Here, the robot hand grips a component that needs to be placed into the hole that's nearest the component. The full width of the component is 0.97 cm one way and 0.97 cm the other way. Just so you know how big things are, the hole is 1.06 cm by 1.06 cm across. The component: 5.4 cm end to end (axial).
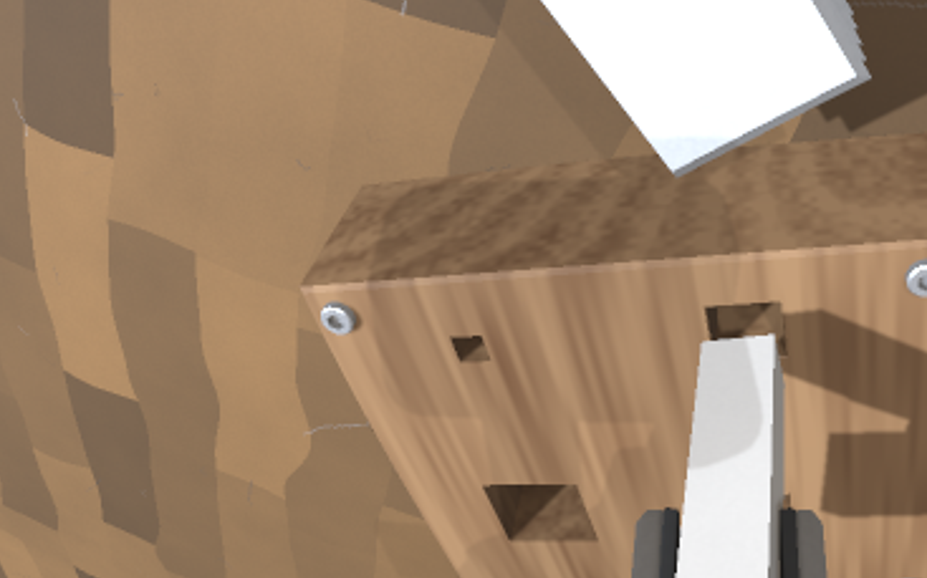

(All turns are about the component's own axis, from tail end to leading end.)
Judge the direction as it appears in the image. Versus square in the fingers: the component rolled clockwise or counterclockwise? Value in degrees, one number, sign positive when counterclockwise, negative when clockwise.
11

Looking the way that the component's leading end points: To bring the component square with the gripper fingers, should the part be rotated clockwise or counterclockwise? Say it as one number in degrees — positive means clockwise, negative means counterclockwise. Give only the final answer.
11

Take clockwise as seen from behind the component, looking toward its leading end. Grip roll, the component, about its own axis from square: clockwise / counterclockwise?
counterclockwise

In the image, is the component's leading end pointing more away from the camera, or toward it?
away

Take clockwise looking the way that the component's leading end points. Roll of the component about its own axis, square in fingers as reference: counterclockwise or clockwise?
counterclockwise
